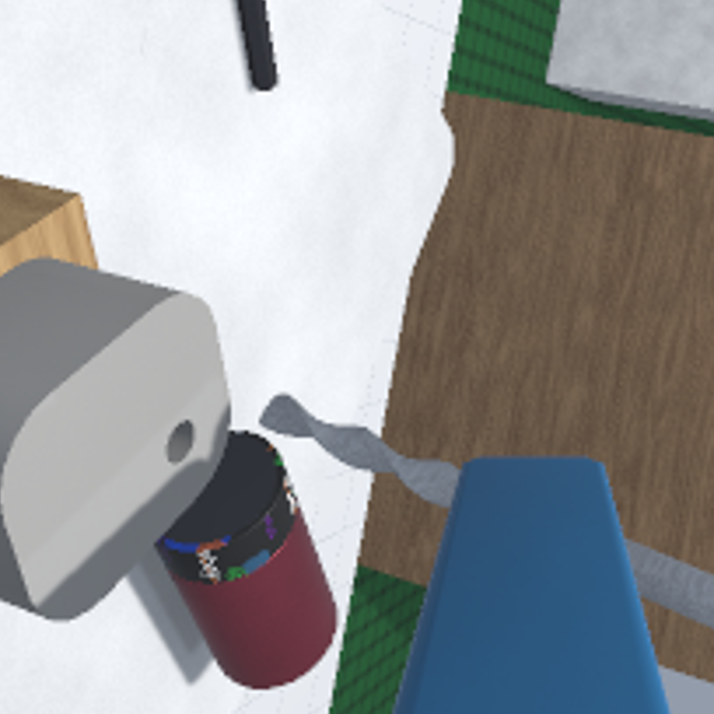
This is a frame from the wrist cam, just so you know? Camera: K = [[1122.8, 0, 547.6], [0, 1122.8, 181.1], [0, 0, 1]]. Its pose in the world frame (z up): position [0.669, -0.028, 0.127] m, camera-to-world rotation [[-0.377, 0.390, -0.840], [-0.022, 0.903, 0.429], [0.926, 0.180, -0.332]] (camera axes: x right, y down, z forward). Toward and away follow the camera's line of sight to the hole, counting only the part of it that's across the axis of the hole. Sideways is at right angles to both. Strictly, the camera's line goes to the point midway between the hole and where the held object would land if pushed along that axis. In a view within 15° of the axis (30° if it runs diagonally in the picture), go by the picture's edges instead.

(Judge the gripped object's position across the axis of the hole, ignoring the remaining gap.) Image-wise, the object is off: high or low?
High

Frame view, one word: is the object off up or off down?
up

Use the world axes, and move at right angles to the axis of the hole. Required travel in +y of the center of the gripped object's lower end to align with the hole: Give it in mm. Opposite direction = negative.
0

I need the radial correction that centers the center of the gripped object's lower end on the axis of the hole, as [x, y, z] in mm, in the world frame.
[10.0, -0.3, 0.0]

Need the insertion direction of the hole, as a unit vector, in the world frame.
[0.00, 0.00, -1.00]

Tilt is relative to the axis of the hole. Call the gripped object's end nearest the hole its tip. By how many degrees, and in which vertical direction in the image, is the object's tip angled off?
6° up

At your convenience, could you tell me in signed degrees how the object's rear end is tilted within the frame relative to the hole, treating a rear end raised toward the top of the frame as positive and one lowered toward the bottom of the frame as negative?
-6°

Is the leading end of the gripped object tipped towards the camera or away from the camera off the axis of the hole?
Away

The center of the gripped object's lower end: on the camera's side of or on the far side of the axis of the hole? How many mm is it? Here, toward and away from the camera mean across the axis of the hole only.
7 mm to the far side

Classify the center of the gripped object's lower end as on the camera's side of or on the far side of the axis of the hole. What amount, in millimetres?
7 mm to the far side

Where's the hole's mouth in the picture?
(180, 442)

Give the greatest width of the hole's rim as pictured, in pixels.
46

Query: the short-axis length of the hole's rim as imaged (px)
24

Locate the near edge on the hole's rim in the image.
(168, 439)

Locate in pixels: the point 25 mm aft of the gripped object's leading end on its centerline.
(437, 481)

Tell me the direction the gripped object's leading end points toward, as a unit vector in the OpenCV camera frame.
[-0.87, -0.25, 0.43]

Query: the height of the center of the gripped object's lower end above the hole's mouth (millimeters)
6

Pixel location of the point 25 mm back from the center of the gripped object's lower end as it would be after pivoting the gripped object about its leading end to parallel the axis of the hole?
(451, 461)

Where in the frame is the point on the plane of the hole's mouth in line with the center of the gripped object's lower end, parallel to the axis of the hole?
(233, 397)

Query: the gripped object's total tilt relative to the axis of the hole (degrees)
8
